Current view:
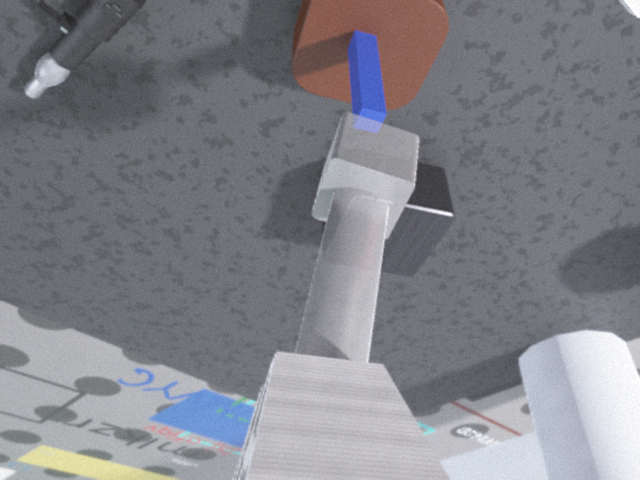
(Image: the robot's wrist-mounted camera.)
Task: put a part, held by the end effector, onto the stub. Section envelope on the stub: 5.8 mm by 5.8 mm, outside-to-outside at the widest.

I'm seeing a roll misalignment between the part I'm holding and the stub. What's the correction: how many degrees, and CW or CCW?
2° CW

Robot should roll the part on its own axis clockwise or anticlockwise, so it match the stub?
clockwise

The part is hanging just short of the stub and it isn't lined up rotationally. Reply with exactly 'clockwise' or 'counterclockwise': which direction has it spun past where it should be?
counterclockwise

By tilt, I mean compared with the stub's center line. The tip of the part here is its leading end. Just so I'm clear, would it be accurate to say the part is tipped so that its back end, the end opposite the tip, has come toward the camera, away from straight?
Yes

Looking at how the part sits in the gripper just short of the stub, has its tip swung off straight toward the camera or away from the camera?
Its tip has swung 6° away from the camera.

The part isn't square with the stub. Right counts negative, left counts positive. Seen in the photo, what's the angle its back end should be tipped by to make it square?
-10°

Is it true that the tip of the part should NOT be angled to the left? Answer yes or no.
no

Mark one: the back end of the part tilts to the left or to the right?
left

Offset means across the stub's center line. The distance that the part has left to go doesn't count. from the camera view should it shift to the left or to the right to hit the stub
to the right

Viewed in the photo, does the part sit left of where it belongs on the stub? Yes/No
Yes
